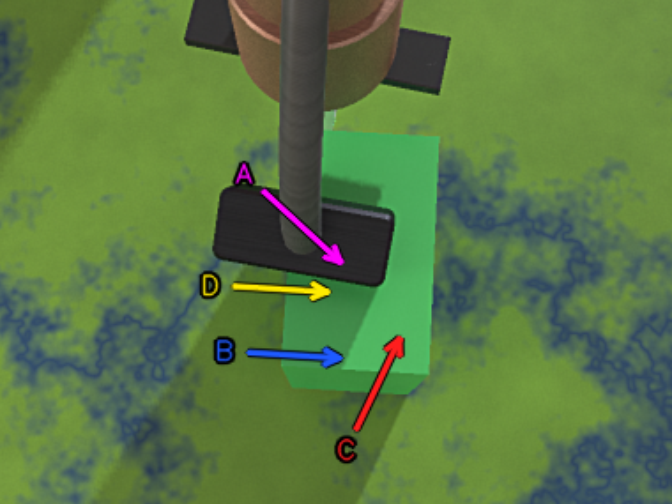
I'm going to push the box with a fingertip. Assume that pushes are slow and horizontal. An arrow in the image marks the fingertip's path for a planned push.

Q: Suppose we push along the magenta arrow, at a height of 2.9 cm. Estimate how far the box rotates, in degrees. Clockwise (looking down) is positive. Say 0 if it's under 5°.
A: 8
